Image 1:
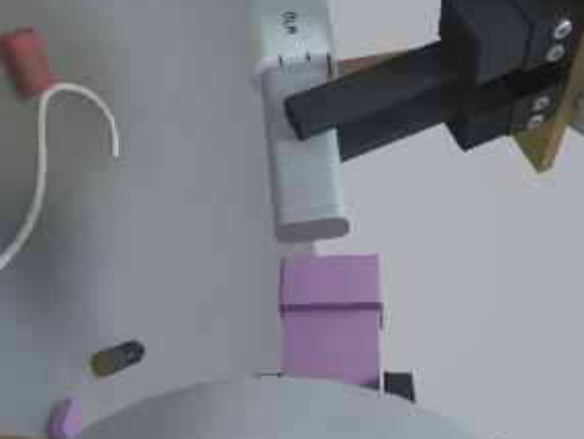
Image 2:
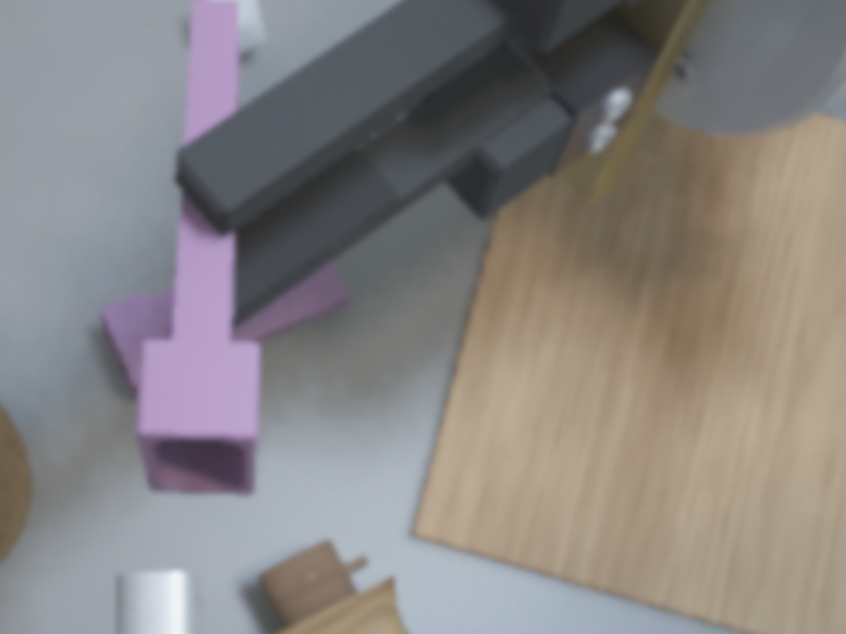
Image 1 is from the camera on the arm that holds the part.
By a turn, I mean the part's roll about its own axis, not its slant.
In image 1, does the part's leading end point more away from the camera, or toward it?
away
